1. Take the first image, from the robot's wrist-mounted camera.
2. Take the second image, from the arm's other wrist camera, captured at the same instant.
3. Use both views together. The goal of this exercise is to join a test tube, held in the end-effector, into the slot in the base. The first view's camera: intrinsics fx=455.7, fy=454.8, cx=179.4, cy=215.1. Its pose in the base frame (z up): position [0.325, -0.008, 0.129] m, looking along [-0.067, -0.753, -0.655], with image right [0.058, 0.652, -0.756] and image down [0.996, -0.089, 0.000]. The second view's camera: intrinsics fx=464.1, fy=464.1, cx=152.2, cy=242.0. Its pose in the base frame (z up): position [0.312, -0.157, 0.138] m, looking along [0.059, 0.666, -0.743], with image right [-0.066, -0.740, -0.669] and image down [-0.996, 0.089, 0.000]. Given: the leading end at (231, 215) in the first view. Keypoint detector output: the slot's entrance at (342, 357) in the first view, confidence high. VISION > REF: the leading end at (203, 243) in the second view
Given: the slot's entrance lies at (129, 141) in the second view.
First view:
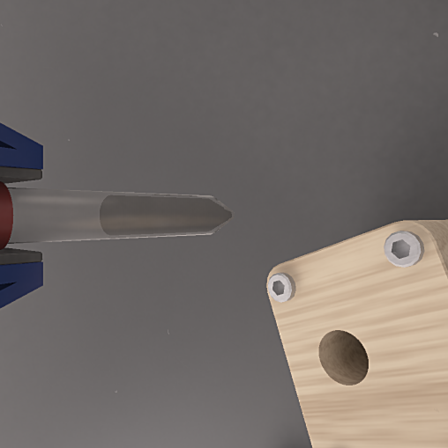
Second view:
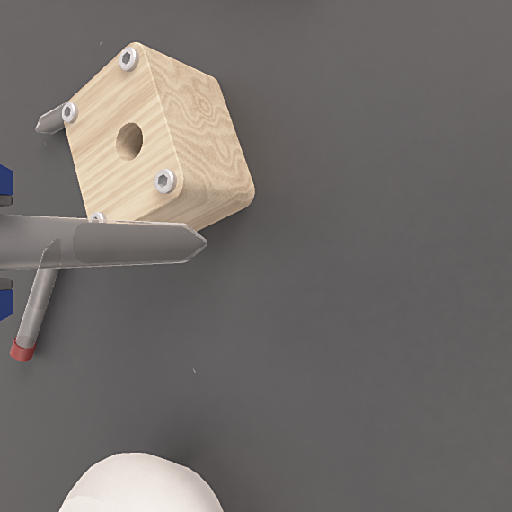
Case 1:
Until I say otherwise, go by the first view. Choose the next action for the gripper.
Swing the test tube's back end 2.5° to the far side, pivoting on its leading end. Move the test tube 36.3 mm toward the bottom of the picture and 22.0 mm to the near side. Then push it straight in.
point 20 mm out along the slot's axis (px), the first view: (286, 379)
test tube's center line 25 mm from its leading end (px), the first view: (157, 215)
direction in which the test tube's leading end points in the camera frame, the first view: [0.73, 0.00, 0.69]
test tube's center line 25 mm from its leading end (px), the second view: (131, 242)
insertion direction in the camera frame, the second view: [0.67, 0.00, 0.74]
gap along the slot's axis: 2.9 mm
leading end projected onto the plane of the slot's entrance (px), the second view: (209, 243)
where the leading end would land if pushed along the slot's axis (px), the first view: (238, 215)
